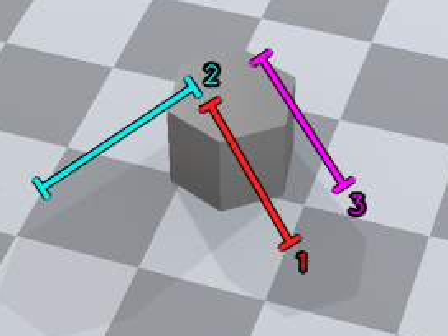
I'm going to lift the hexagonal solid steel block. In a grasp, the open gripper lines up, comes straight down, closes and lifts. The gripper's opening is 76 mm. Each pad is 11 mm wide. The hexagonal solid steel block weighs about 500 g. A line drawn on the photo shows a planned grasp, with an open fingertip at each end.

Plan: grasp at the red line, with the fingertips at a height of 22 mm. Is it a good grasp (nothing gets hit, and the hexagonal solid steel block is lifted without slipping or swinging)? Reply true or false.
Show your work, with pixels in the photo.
Open fingertips: [210, 104] and [290, 242]
Way in: a finger hits the hexagonal solid steel block at [197, 78].
Answer: false
